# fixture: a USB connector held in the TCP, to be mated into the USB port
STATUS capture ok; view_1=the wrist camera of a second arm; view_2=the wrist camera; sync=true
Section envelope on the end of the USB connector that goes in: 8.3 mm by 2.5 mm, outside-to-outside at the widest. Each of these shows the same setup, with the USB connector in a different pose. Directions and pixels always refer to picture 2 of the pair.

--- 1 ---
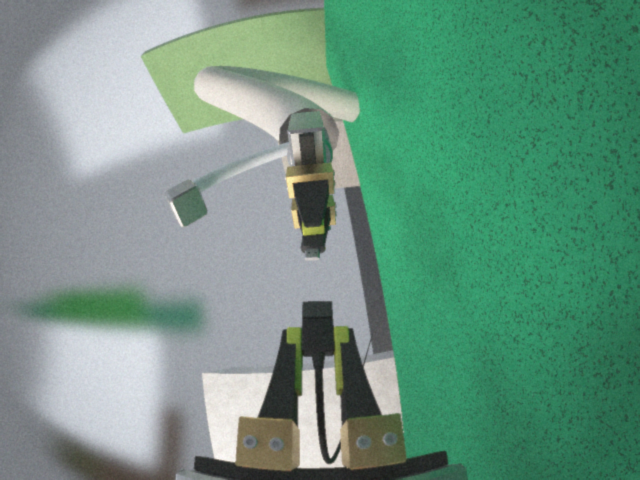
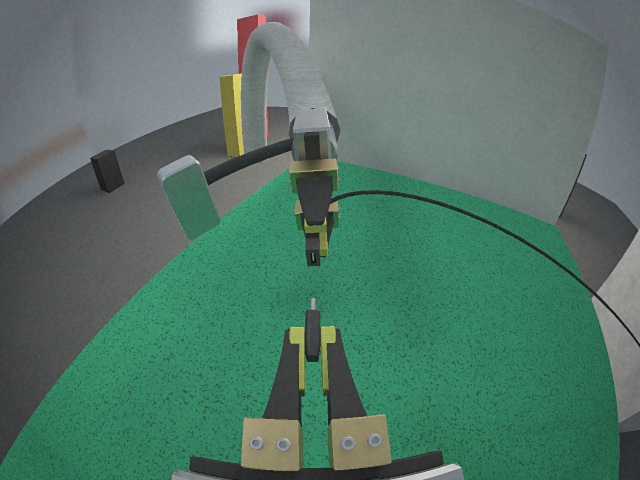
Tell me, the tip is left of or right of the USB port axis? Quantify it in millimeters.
0.1 mm left
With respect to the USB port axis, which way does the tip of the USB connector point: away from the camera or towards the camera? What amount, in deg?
4° towards
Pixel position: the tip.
(313, 302)
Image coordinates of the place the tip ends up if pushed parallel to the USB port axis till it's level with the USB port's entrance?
(312, 255)

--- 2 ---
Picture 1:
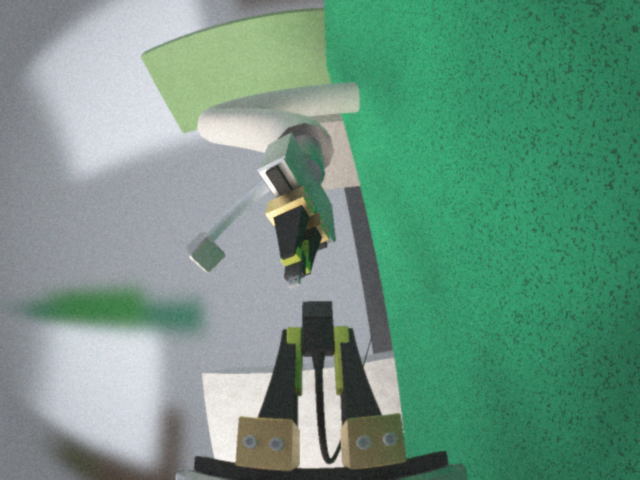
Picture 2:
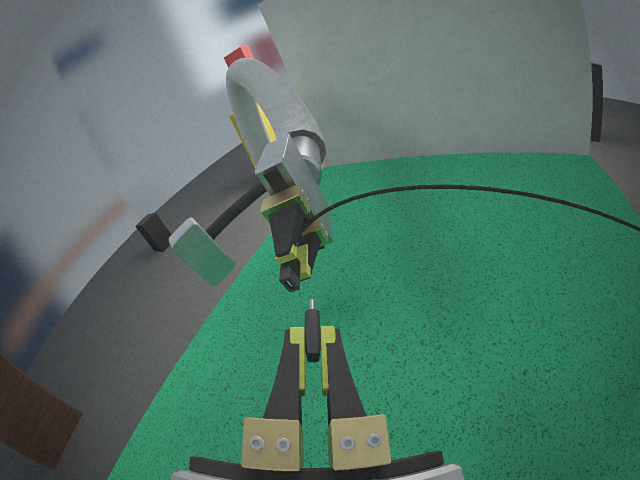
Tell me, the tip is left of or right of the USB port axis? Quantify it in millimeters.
12.0 mm right
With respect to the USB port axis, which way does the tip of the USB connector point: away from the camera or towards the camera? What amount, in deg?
0°
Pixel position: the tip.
(312, 303)
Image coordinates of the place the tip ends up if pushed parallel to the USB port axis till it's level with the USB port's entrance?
(311, 260)

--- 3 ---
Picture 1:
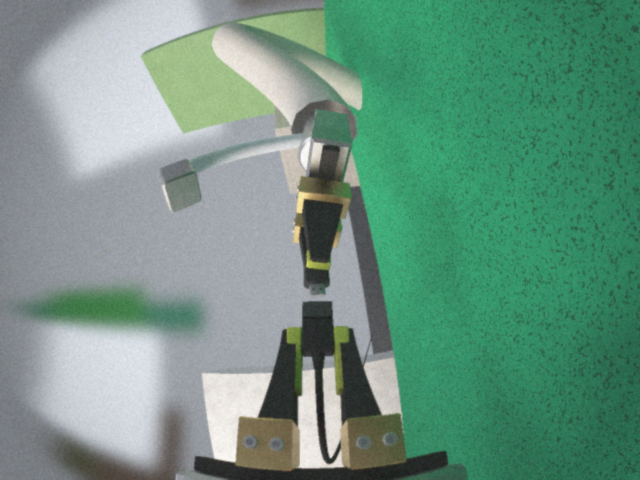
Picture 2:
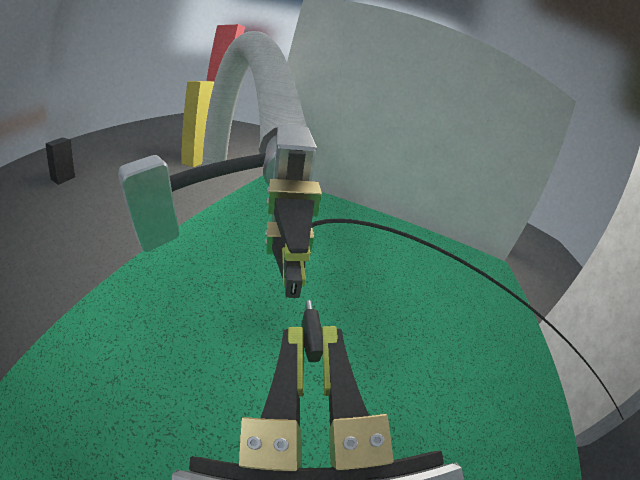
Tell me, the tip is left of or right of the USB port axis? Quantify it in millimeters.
5.8 mm right
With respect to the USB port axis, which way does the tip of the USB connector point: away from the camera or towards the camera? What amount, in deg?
2° away
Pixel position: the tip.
(307, 305)
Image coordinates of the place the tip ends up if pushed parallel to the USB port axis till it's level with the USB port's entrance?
(305, 289)

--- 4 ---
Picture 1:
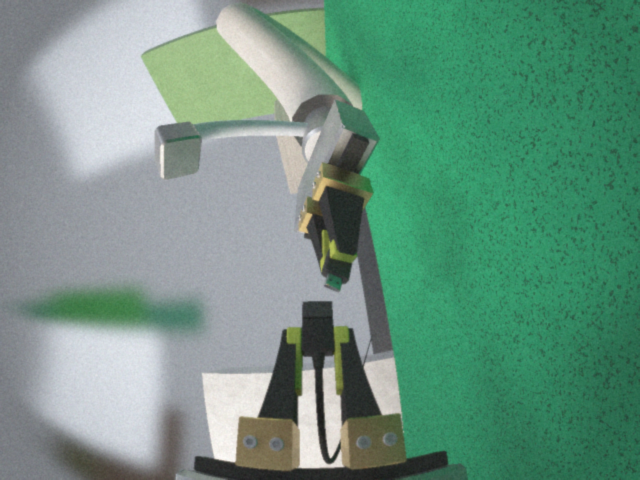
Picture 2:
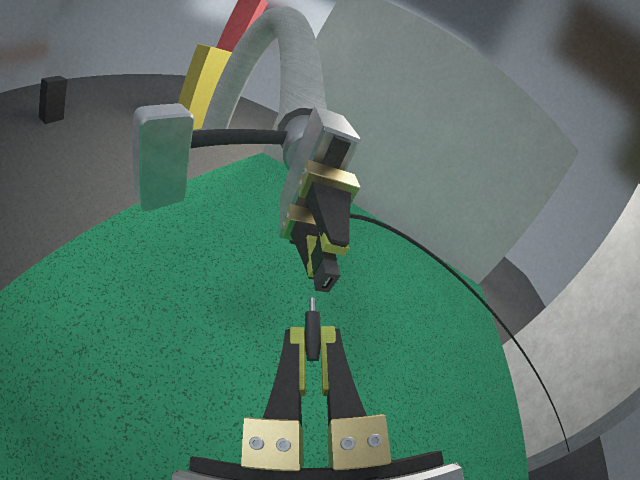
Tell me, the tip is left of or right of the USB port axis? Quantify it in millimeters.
7.7 mm left
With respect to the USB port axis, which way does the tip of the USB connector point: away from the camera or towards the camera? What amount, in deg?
13° towards
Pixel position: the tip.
(312, 300)
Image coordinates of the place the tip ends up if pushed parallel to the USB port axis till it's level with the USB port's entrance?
(311, 290)

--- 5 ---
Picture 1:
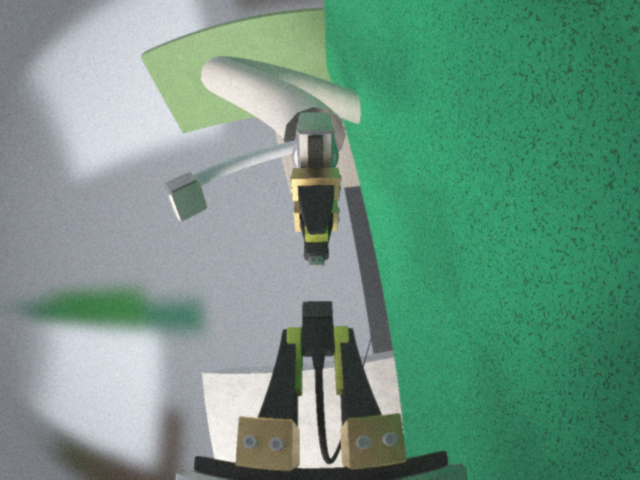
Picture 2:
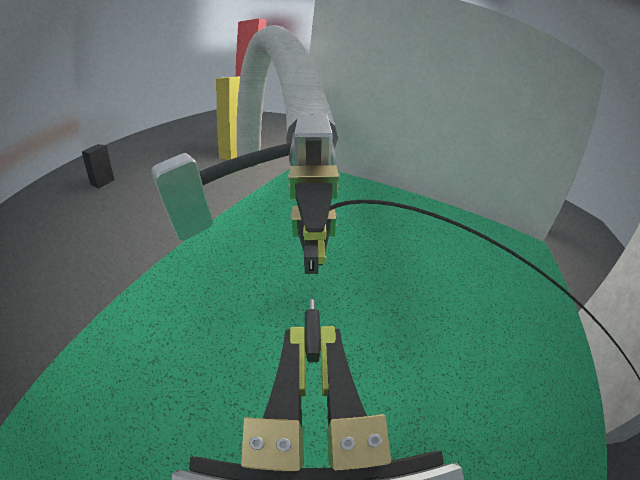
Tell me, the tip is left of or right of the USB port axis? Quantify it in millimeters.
0.0 mm
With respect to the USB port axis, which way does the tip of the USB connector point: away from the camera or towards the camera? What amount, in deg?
0°
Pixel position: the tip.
(312, 303)
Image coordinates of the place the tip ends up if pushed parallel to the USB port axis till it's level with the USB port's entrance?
(311, 265)
